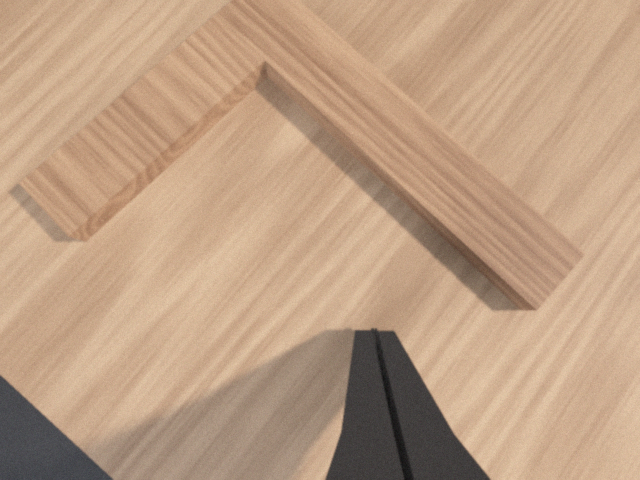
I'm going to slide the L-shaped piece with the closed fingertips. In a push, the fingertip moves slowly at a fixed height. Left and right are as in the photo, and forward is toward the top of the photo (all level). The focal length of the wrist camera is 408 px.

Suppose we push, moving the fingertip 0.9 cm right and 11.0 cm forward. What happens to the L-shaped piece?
It slides, and turns counterclockwise by about 40° (seen from above).

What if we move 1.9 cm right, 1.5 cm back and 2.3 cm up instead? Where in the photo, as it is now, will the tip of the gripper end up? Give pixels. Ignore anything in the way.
[456, 404]

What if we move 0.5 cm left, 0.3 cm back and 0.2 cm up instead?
[357, 351]
